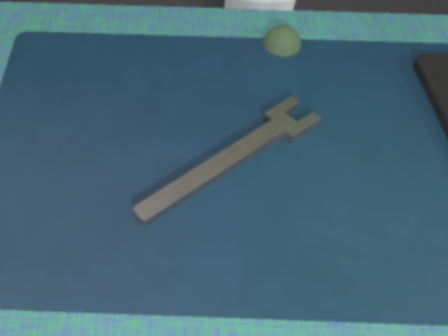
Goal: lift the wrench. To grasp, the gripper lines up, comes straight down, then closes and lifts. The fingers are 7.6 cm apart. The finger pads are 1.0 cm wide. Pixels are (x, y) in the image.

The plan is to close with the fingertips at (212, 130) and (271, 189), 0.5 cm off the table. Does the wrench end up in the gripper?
Yes
